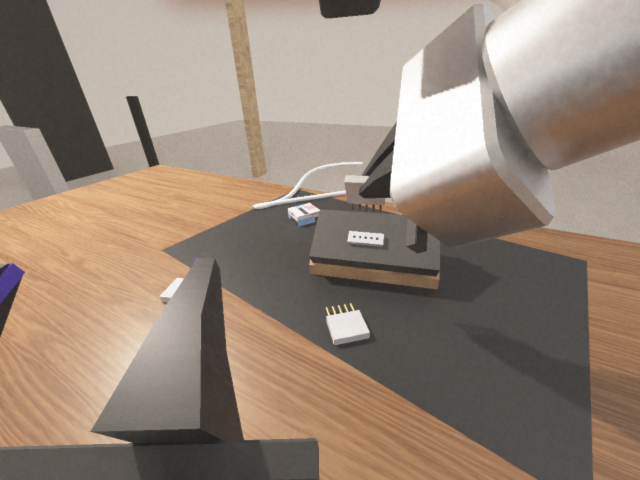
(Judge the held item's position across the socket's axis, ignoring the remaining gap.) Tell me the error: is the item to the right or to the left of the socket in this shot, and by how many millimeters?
To the right, 2 millimeters
